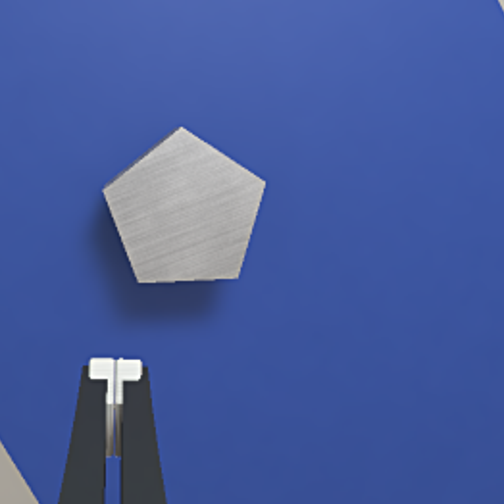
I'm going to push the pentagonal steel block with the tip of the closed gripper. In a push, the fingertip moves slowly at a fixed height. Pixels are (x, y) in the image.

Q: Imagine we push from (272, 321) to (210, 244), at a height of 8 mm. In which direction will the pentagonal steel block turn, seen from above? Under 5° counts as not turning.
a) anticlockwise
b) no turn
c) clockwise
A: b
